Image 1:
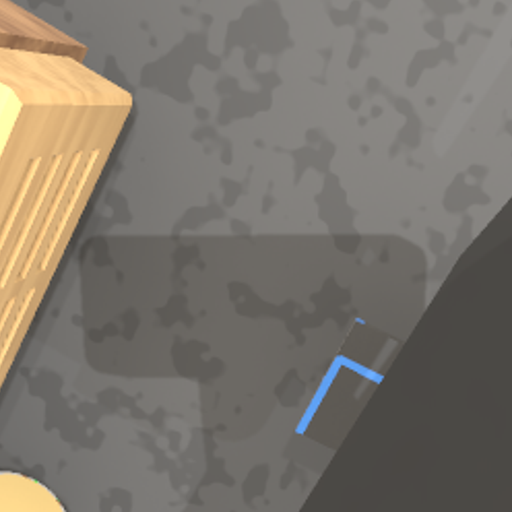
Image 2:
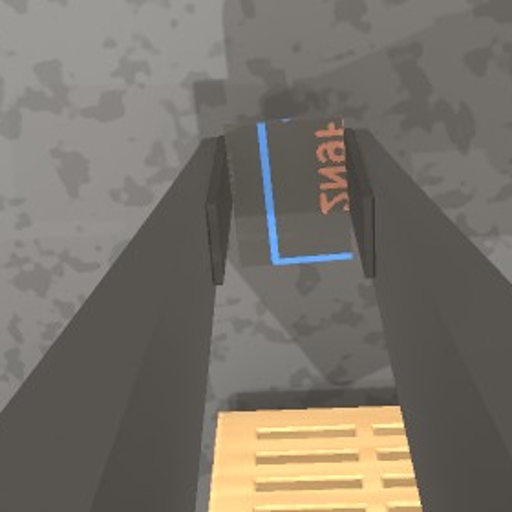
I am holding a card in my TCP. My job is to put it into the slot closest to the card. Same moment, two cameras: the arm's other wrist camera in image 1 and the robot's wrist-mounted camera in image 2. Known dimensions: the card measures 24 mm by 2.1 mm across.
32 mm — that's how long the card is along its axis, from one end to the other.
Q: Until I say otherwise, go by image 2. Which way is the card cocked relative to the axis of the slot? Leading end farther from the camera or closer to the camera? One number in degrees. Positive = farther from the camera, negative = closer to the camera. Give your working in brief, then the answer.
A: If it were straight, the card would be seen about 58° from end-on
It's seen about 61° from end-on
Its rear end leans 61 - 58 = 3° farther from the camera, so its leading end points closer to the camera
Final answer: -3
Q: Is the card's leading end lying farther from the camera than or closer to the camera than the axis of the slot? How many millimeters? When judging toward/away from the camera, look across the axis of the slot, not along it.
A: farther, 0.2 mm
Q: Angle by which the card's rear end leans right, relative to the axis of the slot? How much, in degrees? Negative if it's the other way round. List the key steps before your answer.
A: Leading end at (296, 261)
30 mm back along its center line: (283, 129)
If it were straight, that would be at (288, 132)
The difference has a component of 5.4 px left
At about 4.95 px/mm, that's 5.4 / 4.95 = 1.1 mm
Its rear end leans asin(1.1 / 30) = 2° that way, so its leading end points right
Final answer: -2
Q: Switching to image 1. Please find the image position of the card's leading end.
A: (325, 375)
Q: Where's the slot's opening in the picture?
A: (47, 218)
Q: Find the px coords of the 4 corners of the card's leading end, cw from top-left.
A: (356, 317), (356, 320), (295, 431), (296, 426)
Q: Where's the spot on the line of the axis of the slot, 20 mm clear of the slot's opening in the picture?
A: (152, 277)
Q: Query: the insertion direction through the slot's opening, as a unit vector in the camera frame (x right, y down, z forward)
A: [-0.86, -0.50, -0.11]
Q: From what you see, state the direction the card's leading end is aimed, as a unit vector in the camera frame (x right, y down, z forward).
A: [-0.88, -0.45, -0.16]
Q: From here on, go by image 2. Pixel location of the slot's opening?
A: (307, 456)
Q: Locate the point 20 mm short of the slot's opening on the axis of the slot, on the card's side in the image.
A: (303, 390)
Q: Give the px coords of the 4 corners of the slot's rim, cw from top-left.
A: (257, 454), (357, 451), (358, 459), (256, 462)
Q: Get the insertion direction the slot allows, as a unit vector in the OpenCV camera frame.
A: [0.07, 0.94, 0.34]
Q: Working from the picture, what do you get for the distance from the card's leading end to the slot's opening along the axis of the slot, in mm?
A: 54.7 mm
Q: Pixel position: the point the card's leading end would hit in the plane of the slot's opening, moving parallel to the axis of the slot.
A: (307, 456)
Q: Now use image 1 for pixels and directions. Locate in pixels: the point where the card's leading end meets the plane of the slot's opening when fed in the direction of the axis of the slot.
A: (48, 217)
